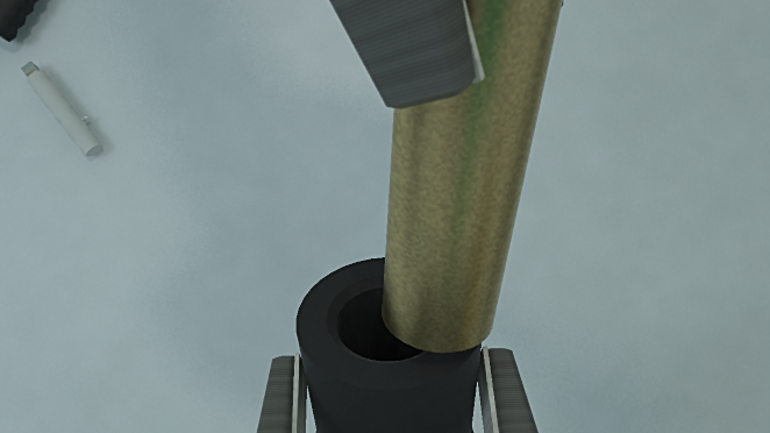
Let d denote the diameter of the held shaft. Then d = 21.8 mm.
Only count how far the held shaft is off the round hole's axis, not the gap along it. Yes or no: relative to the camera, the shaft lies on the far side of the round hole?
No

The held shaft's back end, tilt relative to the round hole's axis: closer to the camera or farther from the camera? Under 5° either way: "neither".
farther

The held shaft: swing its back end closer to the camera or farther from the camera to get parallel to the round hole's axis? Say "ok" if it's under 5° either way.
closer

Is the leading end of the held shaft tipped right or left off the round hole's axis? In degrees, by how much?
5° left

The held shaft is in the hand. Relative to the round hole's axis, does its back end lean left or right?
right
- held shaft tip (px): [435, 322]
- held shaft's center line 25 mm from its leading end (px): [450, 211]
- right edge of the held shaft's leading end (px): [480, 325]
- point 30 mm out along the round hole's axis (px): [382, 196]
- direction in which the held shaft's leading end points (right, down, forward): [0.00, 0.80, 0.60]
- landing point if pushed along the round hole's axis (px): [435, 336]
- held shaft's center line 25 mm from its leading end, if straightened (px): [439, 219]
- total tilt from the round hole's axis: 8°
